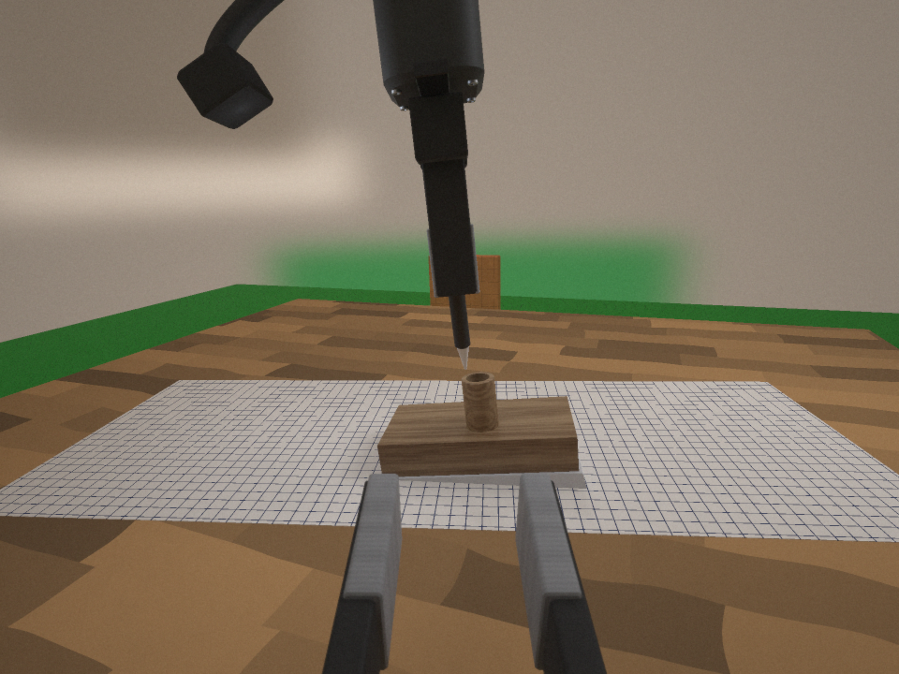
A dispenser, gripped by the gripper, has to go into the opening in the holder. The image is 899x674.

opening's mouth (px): (477, 377)
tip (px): (465, 368)
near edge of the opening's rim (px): (478, 381)
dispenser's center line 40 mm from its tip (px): (458, 311)
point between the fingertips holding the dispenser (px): (457, 292)
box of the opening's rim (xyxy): [466, 373, 489, 381]
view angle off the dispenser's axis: 58°
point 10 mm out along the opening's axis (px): (476, 363)
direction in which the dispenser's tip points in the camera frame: [0.12, 0.87, 0.48]
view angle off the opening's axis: 69°
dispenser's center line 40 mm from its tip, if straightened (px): (458, 306)

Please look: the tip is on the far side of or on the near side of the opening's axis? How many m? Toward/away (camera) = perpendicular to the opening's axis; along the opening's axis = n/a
near side, 0.012 m

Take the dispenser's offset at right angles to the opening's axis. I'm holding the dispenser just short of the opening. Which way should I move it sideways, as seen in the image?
Right.

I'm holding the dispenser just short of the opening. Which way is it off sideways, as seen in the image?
Left.

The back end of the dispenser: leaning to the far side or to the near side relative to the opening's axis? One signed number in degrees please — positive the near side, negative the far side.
13
